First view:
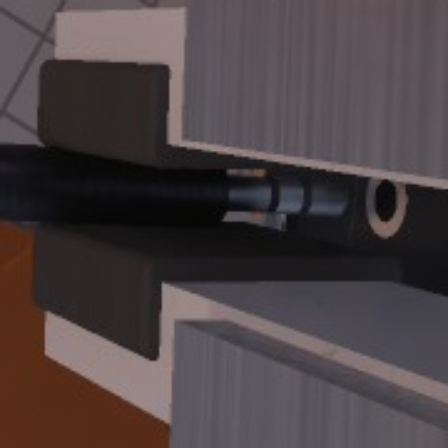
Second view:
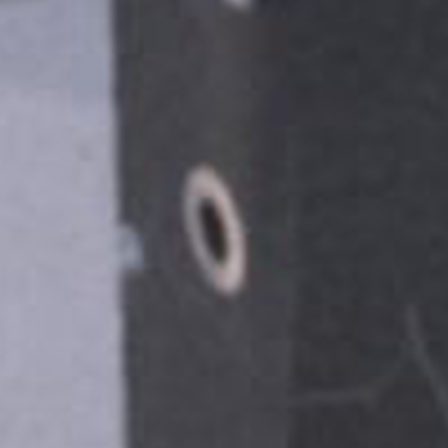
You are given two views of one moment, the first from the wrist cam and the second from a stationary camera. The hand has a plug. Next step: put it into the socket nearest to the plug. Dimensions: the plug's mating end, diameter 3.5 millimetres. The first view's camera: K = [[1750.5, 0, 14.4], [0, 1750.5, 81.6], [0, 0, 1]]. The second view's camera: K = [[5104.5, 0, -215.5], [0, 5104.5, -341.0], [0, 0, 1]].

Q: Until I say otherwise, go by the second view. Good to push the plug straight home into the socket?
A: Yes. It's lined up and straight, so slide it straight in.
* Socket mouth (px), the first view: (386, 200)
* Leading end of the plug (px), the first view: (341, 198)
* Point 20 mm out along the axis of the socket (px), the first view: (203, 191)
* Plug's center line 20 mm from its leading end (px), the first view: (155, 189)
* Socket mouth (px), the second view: (214, 230)
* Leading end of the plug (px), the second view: (135, 249)
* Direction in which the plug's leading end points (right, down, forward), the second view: [0.93, -0.19, 0.32]
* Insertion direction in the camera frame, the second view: [0.93, -0.19, 0.32]
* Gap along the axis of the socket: 5.0 mm
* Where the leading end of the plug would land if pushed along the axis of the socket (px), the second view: (214, 230)
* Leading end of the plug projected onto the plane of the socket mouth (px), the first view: (386, 200)
